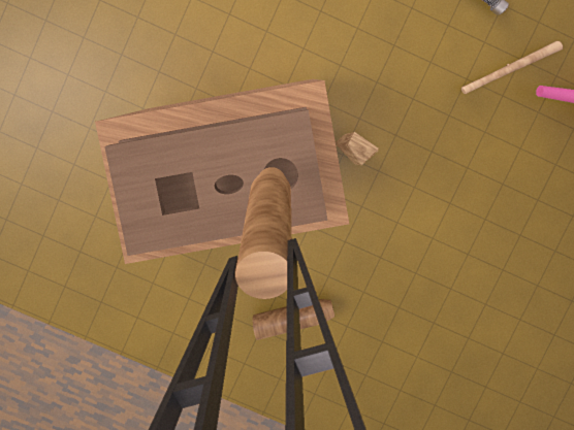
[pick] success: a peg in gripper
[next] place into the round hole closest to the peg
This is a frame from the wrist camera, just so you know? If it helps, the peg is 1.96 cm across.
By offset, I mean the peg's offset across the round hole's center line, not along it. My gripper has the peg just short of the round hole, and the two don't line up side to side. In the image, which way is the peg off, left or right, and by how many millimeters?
Left, 4.3 mm
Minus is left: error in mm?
-4.3 mm
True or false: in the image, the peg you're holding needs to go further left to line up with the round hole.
False
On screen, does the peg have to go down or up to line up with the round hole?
Down
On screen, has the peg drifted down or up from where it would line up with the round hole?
Up
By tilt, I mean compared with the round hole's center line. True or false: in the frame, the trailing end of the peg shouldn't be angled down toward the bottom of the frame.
True
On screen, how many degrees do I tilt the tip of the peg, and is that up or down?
13°, down
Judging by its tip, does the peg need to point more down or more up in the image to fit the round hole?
down
